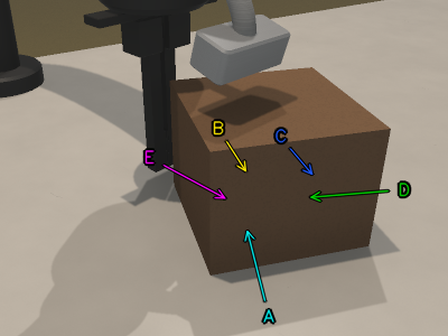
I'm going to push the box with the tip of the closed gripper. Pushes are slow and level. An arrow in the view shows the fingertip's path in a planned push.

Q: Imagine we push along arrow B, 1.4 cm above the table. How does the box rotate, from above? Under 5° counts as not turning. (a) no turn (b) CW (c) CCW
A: a
